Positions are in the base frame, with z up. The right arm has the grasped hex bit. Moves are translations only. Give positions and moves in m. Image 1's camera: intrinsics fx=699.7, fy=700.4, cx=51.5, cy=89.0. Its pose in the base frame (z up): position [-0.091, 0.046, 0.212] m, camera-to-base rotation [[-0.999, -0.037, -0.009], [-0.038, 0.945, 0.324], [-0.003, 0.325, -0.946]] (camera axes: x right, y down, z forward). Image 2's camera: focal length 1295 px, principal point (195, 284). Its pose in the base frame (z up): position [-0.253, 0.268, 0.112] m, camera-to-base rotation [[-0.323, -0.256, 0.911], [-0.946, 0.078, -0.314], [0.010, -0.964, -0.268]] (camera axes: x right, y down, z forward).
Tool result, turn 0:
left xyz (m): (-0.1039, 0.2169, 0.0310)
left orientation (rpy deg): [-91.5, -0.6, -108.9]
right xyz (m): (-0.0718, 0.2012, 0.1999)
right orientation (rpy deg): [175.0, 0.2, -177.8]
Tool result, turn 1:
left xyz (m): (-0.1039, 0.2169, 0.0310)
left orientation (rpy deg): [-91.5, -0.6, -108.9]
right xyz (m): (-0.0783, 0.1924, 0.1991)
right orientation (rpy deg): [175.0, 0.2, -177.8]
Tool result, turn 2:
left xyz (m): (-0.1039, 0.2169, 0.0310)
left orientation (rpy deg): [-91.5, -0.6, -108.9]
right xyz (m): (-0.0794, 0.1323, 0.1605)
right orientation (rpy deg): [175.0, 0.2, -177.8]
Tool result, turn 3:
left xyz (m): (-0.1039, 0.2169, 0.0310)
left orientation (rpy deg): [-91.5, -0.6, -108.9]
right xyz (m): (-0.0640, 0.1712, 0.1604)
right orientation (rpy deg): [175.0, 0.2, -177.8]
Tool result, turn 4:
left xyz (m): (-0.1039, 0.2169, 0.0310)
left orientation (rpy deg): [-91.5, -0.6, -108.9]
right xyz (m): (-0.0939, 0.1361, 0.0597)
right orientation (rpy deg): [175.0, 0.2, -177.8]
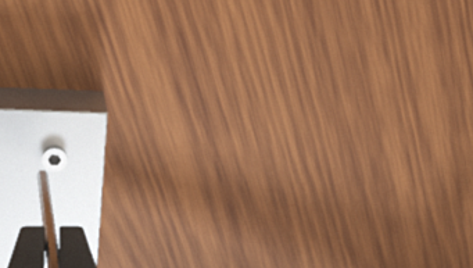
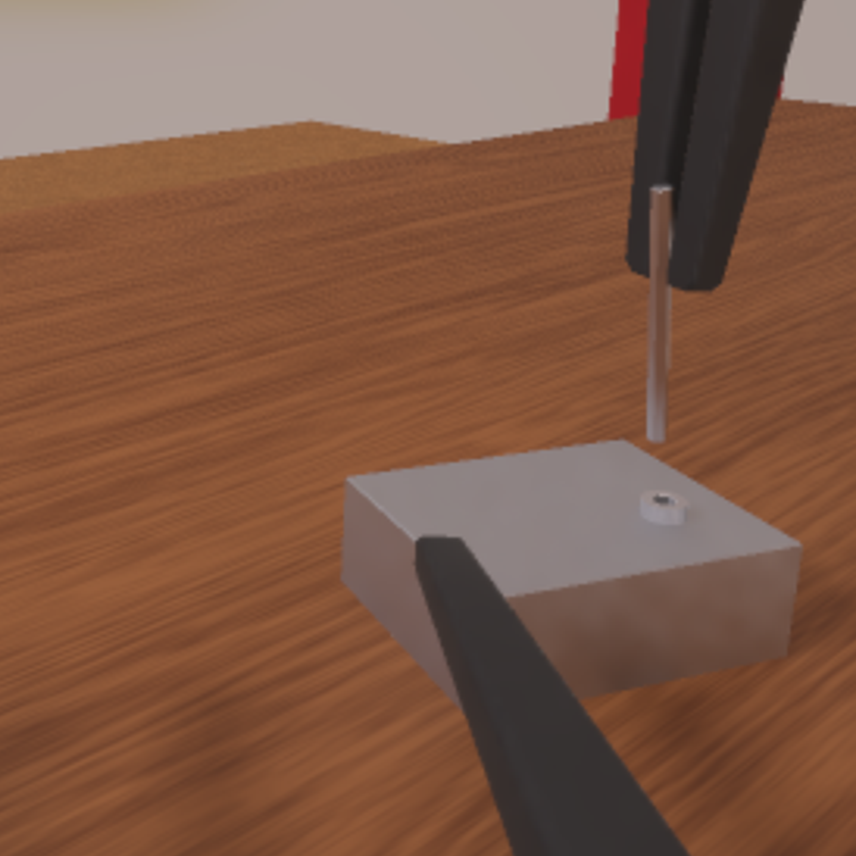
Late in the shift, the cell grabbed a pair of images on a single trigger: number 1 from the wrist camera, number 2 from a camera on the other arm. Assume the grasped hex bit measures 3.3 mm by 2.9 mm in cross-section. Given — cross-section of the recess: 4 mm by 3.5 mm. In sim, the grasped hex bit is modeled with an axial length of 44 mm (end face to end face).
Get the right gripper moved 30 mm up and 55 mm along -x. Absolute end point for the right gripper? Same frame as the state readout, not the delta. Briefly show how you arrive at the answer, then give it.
Now at (-0.0939, 0.1361, 0.0597)
Move by (-0.0550, 0.0000, 0.0300)
x: -0.0939 - 0.0550 = -0.1489
y: 0.1361 + 0.0000 = 0.1361
z: 0.0597 + 0.0300 = 0.0897
Answer: (-0.1489, 0.1361, 0.0897)
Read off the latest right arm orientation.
[175.0, 0.2, -177.8]
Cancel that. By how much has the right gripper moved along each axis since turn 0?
(-0.0221, -0.0651, -0.1402)
